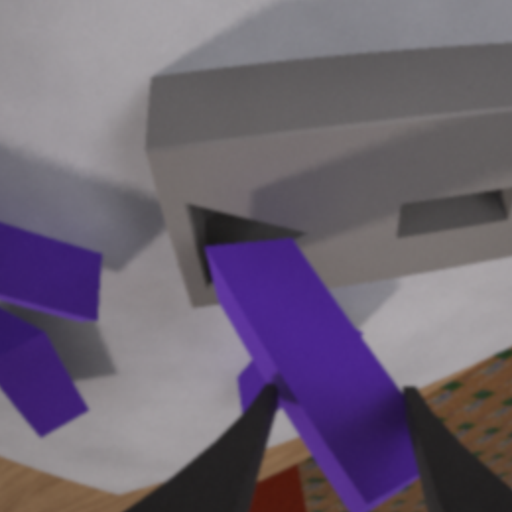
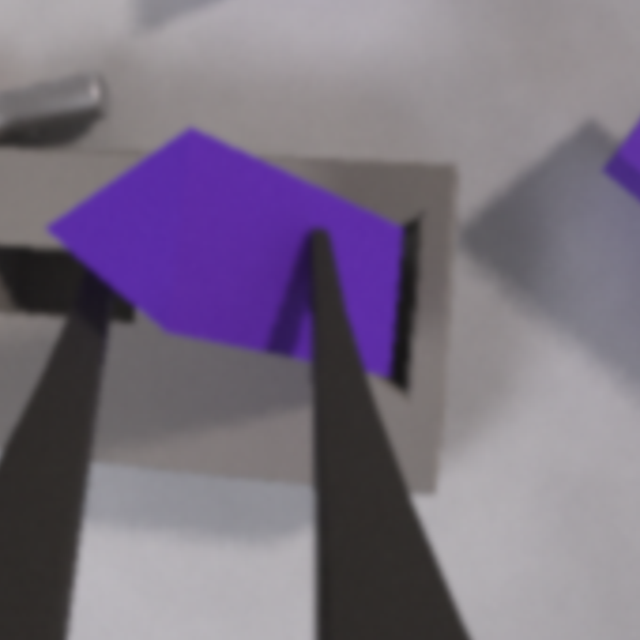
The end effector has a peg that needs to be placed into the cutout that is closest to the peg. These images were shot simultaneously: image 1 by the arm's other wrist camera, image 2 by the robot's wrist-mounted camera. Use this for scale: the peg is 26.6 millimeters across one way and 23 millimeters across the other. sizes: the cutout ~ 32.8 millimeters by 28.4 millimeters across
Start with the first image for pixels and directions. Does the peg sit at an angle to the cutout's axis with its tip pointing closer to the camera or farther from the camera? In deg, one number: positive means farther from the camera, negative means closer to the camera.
-6
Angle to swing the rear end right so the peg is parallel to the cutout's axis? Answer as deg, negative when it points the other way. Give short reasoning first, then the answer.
Tip at (239, 263)
50 mm back along its center line: (347, 431)
If it were straight, that would be at (266, 451)
The difference has a component of 85.6 px right
At about 4.76 px/mm, that's 85.6 / 4.76 = 18.0 mm
Its rear end leans asin(18.0 / 50) = 21° that way, so its tip points left
Answer: -21
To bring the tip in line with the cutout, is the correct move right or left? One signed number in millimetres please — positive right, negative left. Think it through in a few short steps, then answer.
Tip at (239, 263), cutout at (235, 245)
Gap along the axis ≈ 5.6 mm
Pushed straight in, it lands at (237, 246)
Its miss has a component of 1.4 px right
Scale that way ≈ 3.87 px/mm
Offset = 1.4 / 3.87 = 0.4 mm
Answer: -0.4
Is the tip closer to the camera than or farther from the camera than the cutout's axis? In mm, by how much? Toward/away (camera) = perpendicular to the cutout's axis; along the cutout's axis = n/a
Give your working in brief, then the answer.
Tip at (239, 263), cutout at (235, 245)
Gap along the axis ≈ 5.6 mm
Pushed straight in, it lands at (237, 246)
Its miss has a component of 1.0 px farther from the camera
Scale that way ≈ 2.5 px/mm
Offset = 1.0 / 2.5 = 0.4 mm
Answer: Farther, 0.4 mm
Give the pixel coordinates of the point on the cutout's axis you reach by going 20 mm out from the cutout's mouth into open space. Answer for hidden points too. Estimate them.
(243, 309)
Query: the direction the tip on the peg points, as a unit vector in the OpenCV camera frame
[-0.54, -0.66, 0.52]
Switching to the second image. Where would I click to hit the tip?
(357, 300)
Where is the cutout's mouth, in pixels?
(362, 302)
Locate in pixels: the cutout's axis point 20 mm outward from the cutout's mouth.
(350, 302)
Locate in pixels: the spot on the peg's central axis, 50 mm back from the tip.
(203, 251)
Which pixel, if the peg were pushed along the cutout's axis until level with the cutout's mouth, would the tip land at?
(360, 300)
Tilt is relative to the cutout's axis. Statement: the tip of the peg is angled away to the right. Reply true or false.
true
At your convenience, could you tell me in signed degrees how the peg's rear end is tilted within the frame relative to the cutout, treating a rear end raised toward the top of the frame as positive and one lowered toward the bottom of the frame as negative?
+8°
